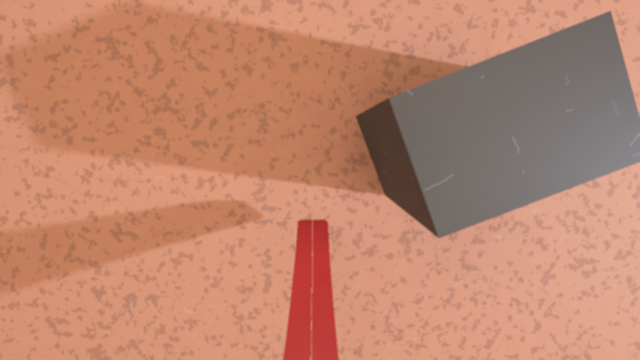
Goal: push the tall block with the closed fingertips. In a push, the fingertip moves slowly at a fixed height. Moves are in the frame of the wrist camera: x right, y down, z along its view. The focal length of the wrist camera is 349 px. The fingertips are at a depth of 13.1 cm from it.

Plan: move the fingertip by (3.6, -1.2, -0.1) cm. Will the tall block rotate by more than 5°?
Yes.

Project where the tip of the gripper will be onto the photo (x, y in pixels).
(408, 192)

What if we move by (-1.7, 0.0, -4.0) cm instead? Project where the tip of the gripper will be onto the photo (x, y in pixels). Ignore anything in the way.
(245, 244)

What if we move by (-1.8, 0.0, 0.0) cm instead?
(264, 225)
